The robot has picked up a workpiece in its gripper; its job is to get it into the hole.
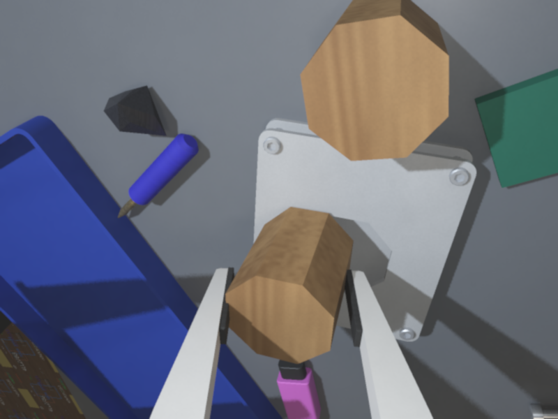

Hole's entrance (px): (341, 257)
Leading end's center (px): (306, 247)
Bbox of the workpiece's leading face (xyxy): [264, 207, 352, 283]
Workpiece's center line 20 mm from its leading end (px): (295, 277)
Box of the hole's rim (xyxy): [294, 216, 390, 293]
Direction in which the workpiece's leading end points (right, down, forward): [0.28, -0.51, 0.81]
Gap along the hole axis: 1.1 mm

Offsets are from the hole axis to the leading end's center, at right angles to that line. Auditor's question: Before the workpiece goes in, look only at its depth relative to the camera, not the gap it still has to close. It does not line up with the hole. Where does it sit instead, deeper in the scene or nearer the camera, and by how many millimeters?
Nearer the camera, 1.4 mm

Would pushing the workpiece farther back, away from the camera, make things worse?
No

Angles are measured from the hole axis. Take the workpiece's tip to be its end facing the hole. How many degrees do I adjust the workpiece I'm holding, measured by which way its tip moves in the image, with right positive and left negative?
-3°

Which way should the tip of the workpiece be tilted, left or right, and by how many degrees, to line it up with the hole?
Left, 3 degrees
